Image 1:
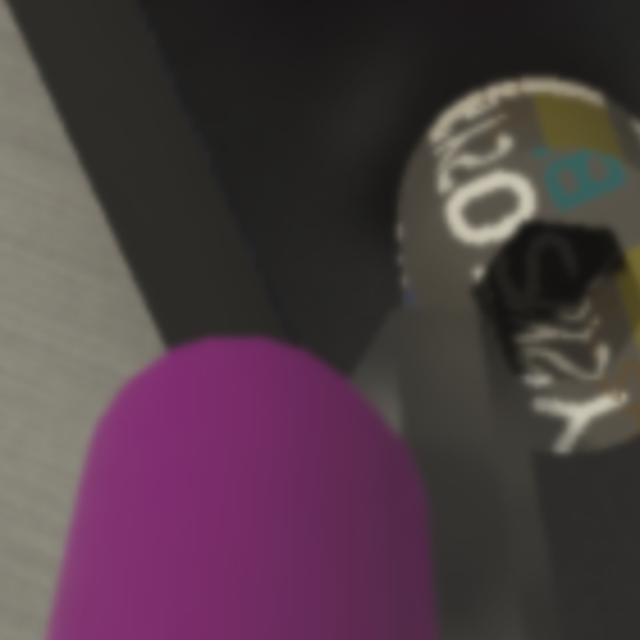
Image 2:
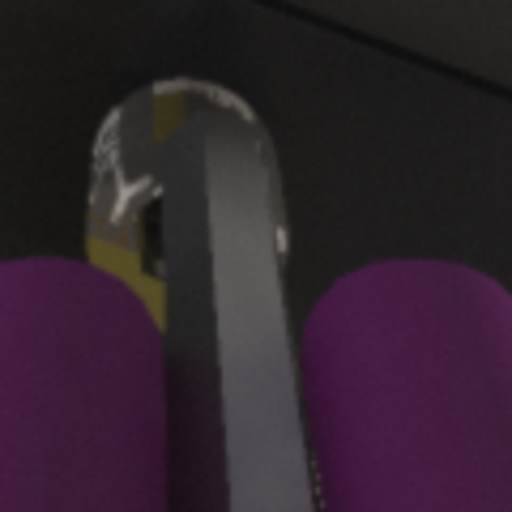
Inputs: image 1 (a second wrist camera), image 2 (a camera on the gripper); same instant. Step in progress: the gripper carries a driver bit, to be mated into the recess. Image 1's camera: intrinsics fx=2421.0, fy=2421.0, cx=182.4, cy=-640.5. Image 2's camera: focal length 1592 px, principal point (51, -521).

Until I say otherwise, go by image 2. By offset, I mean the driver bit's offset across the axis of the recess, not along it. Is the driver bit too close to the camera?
Yes.
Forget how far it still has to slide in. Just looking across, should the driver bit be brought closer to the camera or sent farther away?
farther away
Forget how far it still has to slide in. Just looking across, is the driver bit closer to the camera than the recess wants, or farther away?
closer
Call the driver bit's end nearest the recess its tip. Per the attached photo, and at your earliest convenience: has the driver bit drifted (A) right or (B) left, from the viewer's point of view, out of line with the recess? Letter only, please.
A
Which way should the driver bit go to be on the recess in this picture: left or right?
left
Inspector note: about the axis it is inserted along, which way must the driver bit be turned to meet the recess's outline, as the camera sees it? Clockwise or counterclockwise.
clockwise
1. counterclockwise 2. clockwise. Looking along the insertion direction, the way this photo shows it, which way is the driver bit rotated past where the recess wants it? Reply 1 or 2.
1
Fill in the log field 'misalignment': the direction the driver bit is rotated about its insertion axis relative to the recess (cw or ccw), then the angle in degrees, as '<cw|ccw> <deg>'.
ccw 5
